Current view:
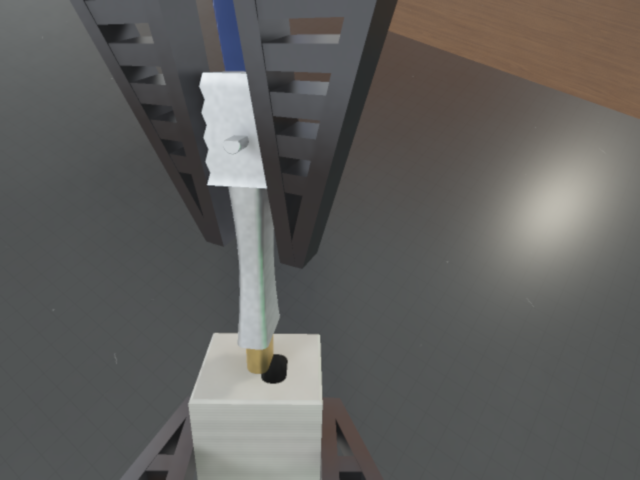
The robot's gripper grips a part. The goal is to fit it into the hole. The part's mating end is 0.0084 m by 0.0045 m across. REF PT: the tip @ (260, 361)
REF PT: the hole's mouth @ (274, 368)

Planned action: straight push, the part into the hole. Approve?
Not yet. Roll the part 8° counterclockwise, as seen from its back end. Move the part 2.9 mm right and 2.4 mm towards the camera. Then guide it straight in.
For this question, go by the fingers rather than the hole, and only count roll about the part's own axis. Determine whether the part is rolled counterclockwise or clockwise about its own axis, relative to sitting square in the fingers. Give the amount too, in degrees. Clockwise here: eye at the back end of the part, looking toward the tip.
counterclockwise, 22°
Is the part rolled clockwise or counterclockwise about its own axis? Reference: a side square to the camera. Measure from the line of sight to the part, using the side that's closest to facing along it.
clockwise
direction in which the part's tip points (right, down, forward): [-0.02, 0.92, 0.38]
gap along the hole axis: 0.2 mm
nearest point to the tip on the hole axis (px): (274, 367)
